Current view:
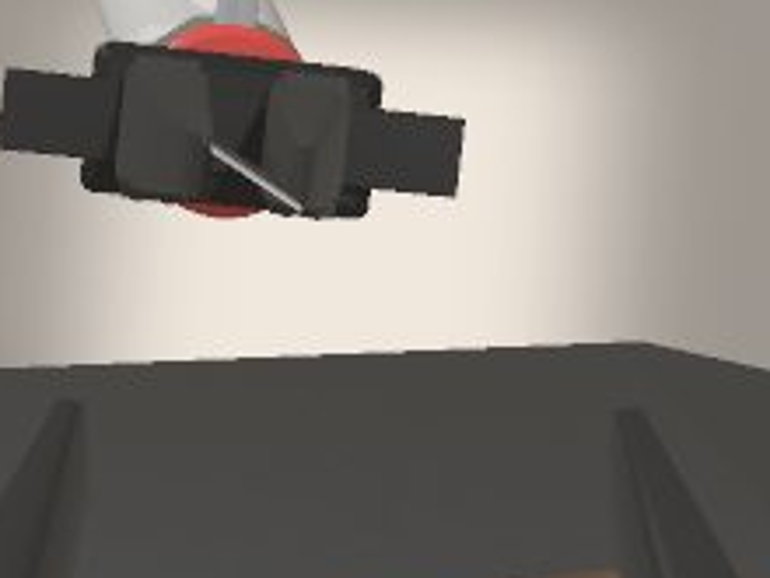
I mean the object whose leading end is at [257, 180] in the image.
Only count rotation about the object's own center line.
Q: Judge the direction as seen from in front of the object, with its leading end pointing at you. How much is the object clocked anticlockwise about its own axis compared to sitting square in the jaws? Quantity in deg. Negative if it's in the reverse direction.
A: -28
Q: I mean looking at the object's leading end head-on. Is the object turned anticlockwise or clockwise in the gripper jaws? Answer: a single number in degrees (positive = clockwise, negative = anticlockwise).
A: 28
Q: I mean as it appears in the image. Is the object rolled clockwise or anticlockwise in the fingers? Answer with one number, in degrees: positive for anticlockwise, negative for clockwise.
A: -28
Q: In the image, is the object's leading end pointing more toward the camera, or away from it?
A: Toward
